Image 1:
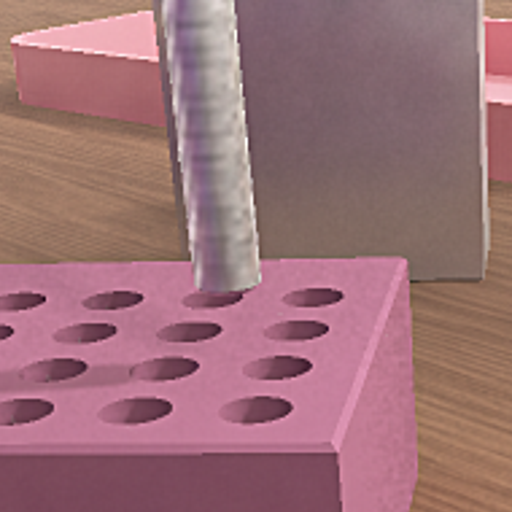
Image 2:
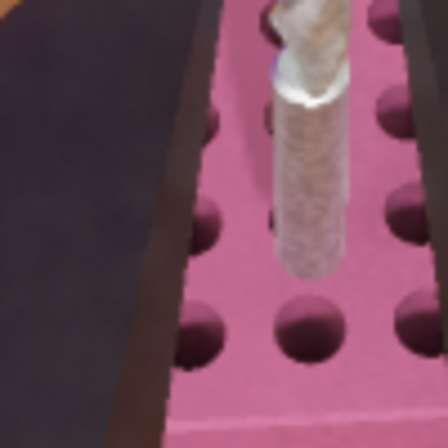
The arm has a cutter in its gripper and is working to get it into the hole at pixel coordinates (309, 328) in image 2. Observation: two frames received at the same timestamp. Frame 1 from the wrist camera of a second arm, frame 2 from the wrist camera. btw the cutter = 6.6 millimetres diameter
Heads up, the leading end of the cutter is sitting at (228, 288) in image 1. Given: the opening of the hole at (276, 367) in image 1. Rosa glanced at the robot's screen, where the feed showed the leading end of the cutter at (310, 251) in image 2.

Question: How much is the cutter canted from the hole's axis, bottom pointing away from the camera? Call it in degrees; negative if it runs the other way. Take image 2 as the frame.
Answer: 0

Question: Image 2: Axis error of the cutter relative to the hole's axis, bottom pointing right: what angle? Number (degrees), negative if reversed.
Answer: 0

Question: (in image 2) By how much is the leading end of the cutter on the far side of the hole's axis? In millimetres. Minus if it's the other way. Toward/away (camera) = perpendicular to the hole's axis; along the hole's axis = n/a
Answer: 4.2

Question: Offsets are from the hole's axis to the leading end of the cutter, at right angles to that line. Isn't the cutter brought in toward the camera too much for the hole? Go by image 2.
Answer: No
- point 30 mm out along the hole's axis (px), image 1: (248, 56)
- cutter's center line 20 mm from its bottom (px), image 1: (205, 77)
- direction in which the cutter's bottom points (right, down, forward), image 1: [0.05, 0.87, 0.49]
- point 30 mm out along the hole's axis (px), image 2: (309, 181)
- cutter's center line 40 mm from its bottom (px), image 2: (310, 22)
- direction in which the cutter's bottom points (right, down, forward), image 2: [0.00, 0.65, 0.76]
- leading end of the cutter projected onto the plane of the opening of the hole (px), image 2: (310, 288)
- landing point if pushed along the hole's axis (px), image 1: (236, 367)
